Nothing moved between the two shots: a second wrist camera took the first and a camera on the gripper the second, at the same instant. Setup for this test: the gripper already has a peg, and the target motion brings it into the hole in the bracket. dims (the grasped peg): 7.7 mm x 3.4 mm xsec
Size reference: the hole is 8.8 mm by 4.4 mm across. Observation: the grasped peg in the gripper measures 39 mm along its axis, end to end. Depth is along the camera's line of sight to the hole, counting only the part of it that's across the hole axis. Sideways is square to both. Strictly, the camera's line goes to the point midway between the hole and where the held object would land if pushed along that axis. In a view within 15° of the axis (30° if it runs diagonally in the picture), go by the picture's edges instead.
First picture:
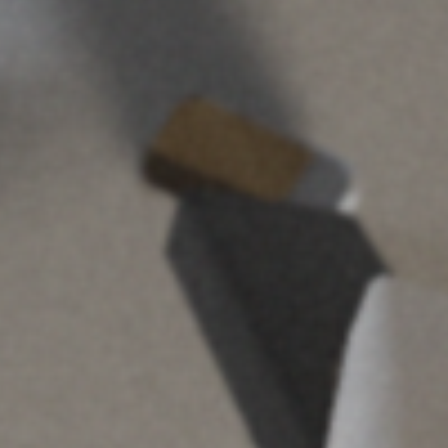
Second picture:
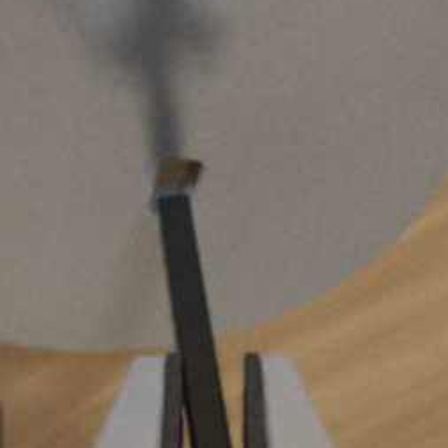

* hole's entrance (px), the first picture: (250, 179)
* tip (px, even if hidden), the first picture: (259, 232)
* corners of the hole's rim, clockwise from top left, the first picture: (186, 94), (363, 175), (310, 261), (133, 184)
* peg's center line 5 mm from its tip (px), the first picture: (290, 288)
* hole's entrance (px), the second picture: (175, 190)
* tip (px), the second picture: (174, 216)
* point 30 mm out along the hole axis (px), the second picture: (208, 435)
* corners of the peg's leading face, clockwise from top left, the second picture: (160, 196), (184, 193), (186, 235), (163, 238)
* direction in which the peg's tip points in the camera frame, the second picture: [-0.14, -0.81, 0.57]
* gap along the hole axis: 4.1 mm
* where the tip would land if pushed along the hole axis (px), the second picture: (170, 188)
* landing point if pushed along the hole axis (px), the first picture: (238, 189)
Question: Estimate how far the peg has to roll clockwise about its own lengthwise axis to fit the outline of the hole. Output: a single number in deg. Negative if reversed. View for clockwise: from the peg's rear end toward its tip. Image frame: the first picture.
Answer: 15
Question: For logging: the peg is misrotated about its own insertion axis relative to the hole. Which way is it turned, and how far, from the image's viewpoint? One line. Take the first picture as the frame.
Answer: counterclockwise 15 degrees
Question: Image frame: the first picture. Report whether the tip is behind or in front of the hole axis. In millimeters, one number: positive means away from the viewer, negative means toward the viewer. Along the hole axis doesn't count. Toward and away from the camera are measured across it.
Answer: 0.1
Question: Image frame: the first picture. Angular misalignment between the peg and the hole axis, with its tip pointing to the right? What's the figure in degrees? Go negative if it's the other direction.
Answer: -2
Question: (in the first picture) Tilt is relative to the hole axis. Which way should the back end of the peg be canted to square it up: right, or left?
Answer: It should be canted left.
